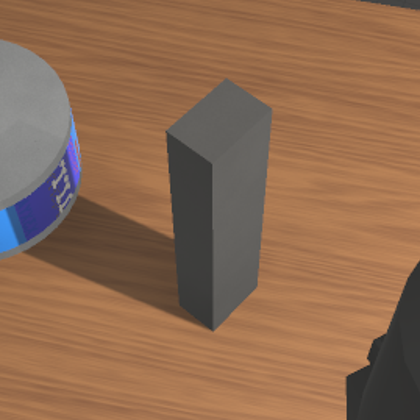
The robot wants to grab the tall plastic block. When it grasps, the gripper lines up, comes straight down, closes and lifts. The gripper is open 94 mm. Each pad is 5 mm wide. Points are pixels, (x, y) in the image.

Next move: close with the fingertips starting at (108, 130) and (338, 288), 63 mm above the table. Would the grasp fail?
No
